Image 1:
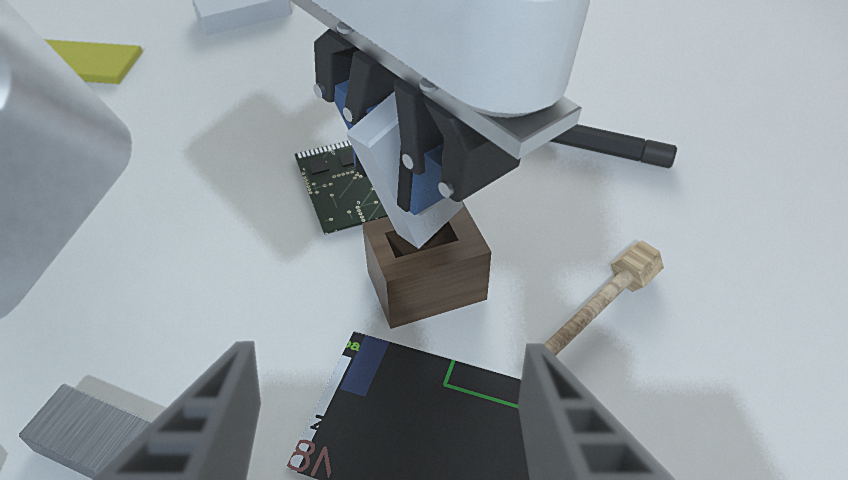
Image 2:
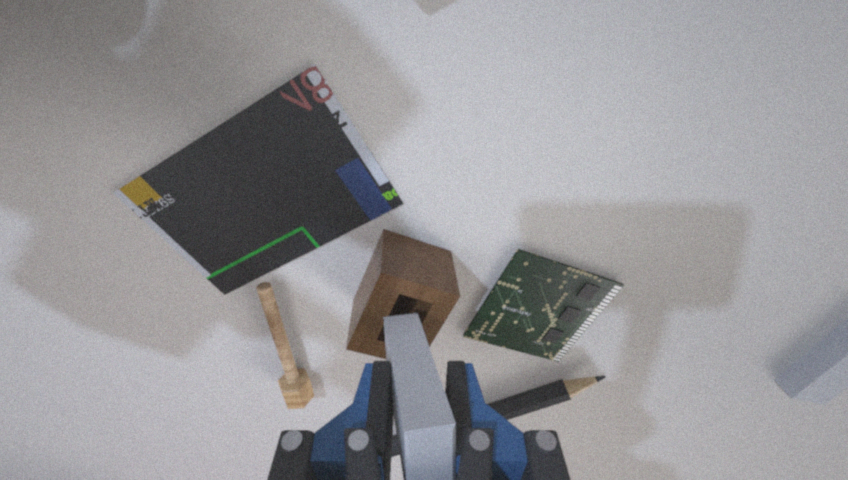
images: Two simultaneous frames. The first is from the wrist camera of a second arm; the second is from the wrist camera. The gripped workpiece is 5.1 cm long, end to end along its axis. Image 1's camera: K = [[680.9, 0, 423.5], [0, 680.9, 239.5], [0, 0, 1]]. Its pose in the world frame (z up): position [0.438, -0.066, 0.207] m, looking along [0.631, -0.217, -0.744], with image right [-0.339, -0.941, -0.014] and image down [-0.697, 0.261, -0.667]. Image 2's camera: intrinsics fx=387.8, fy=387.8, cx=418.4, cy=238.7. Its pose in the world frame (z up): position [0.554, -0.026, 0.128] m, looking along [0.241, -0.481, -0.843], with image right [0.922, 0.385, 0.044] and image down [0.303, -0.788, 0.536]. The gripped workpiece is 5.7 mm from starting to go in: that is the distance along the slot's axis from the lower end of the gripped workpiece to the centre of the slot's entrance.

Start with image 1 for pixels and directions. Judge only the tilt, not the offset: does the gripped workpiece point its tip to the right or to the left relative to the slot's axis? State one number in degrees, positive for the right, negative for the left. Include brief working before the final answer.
Tip at [431, 221]
50 mm back along its center line: [385, 117]
If it were straight, that would be at [430, 105]
The difference has a component of 45.0 px to the left
At about 3.39 px/mm, that's 45.0 / 3.39 = 13.3 mm
Its rear end leans asin(13.3 / 50) = 15° that way, so its tip points to the right
Final answer: 15
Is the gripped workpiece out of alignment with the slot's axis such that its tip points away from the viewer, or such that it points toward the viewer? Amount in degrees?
4 degrees away
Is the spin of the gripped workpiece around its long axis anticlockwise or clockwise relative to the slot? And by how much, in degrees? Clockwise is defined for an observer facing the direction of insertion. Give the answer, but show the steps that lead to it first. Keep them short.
Across its tip, its midline runs from [410, 241] to [451, 202]
Matched to the slot, that would run from [404, 234] to [457, 209]
So it's rolled about 23° anticlockwise
Final answer: 23 degrees anticlockwise
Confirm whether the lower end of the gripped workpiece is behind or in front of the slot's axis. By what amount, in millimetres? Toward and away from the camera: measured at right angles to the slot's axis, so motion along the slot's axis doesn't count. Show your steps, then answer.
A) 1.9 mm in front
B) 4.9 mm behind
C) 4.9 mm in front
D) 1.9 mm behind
Image 1: tip at [431, 221], slot at [421, 236]
Image 2: tip at [401, 342], slot at [404, 322]
Let g be the gap along the axis, d the offset away from image 1's camera, and s the offset to the right in image 1
s ≈ 3.5 mm
In image 1 it looks 5.1 mm out along the axis: 0.67 g + 0.74 d - 0.01 s = 5.1
In image 2 it looks -0.9 mm across the axis (right is positive): 0.75 d - 0.66 s = -0.9
Solving: g = 5.6 mm, d = 1.9 mm
Final answer: D
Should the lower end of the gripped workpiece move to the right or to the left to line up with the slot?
left
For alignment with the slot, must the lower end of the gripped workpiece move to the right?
no
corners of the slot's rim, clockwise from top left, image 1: [384, 232], [445, 216], [458, 240], [395, 258]
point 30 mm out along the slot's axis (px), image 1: [419, 174]
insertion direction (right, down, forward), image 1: [0.01, 0.67, 0.74]
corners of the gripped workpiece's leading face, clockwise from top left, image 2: [386, 317], [414, 314], [416, 365], [389, 368]
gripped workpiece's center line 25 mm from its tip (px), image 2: [413, 390]
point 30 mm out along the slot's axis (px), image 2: [405, 396]
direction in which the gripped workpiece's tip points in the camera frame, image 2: [-0.17, -0.31, 0.93]
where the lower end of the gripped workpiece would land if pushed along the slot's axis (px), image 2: [401, 330]
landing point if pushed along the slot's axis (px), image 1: [431, 232]
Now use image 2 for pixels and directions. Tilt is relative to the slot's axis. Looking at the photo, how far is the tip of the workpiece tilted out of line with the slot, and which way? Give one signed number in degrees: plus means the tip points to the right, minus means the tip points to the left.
-7°
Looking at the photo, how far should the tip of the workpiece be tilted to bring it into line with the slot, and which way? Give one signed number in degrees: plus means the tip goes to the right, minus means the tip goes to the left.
7°
